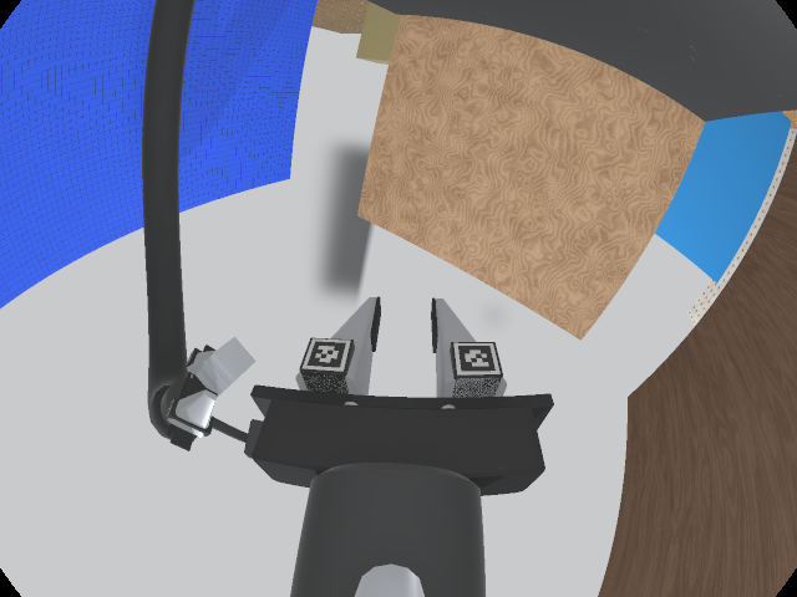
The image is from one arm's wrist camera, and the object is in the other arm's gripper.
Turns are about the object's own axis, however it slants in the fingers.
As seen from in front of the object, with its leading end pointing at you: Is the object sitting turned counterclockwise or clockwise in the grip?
clockwise
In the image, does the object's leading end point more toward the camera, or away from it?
toward
